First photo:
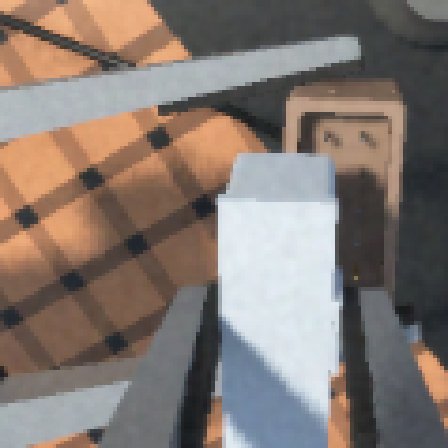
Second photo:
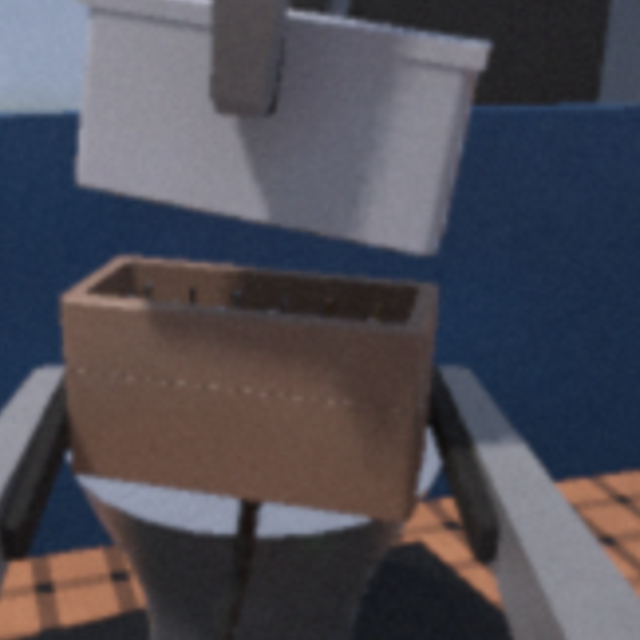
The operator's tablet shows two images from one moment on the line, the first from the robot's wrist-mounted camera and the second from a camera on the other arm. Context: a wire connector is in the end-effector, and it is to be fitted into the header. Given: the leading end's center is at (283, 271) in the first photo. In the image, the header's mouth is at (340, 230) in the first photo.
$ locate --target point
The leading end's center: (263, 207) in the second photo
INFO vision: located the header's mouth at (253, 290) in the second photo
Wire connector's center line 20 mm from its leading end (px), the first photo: (276, 336)
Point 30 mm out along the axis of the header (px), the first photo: (336, 293)
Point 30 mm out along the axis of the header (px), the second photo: (256, 37)
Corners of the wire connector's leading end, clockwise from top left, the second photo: (71, 185), (123, 164), (444, 227), (434, 258)
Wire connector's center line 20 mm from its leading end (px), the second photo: (290, 19)
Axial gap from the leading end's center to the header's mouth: 12.6 mm
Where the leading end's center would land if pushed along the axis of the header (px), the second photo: (261, 314)
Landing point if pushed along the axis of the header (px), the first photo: (289, 246)
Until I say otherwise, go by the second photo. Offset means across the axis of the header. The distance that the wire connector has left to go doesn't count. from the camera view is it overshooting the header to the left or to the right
to the right
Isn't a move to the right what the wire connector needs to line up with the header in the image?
No
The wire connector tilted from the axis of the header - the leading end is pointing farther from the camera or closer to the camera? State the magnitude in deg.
0 deg
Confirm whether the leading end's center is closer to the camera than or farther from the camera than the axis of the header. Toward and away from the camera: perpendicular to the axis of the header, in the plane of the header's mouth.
Closer
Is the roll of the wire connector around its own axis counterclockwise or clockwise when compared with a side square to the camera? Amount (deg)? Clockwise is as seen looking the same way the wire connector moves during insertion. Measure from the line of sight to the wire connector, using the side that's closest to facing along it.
Clockwise, 13 deg
